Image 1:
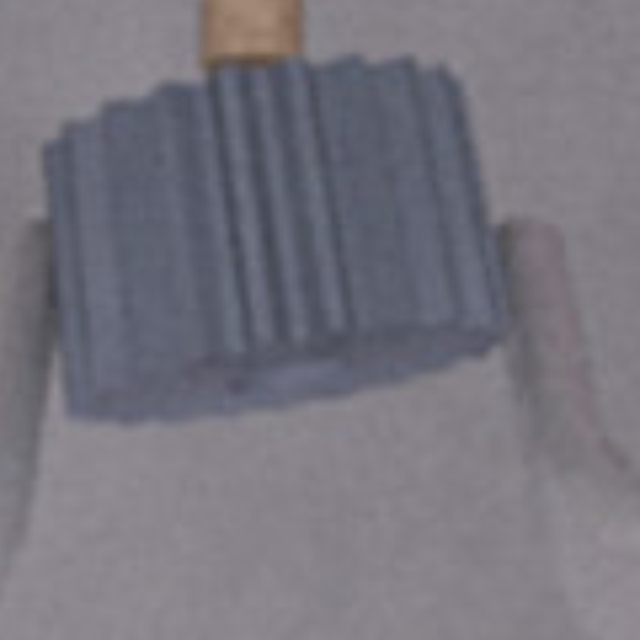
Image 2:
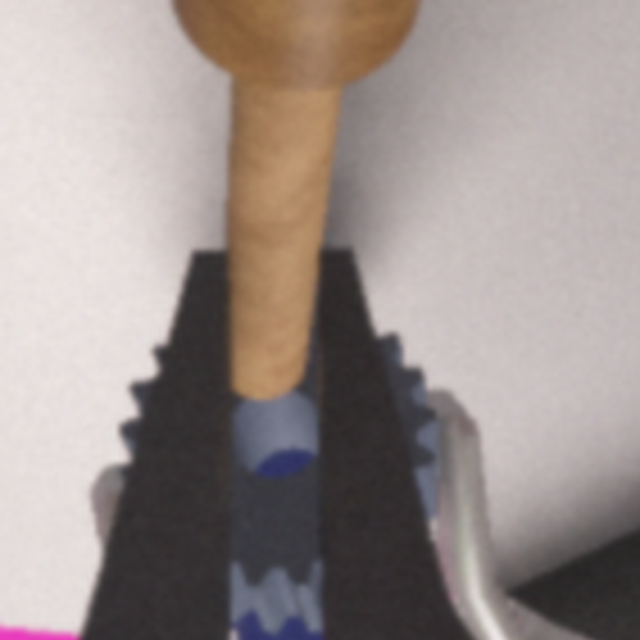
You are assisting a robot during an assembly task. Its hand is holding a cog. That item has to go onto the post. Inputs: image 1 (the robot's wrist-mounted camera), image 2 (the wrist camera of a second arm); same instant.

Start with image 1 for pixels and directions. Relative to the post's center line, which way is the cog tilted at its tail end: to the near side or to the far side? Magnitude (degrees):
0 degrees
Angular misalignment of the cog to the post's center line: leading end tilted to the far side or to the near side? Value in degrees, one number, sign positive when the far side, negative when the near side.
0
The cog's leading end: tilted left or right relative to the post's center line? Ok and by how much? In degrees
left, 9 degrees
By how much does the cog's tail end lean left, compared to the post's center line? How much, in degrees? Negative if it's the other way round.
-9
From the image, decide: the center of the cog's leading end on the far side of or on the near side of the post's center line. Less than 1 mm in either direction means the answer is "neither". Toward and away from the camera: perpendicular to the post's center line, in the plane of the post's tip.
near side
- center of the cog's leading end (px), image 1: [254, 123]
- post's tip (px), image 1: [252, 67]
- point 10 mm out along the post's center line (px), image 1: [252, 230]
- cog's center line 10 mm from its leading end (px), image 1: [279, 296]
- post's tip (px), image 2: [262, 360]
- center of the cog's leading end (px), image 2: [275, 432]
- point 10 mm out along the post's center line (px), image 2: [257, 411]
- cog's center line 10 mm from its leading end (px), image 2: [287, 472]
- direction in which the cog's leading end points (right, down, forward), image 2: [-0.08, -0.37, -0.92]
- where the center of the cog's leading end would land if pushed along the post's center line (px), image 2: [278, 408]
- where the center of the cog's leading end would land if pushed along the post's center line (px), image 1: [254, 47]
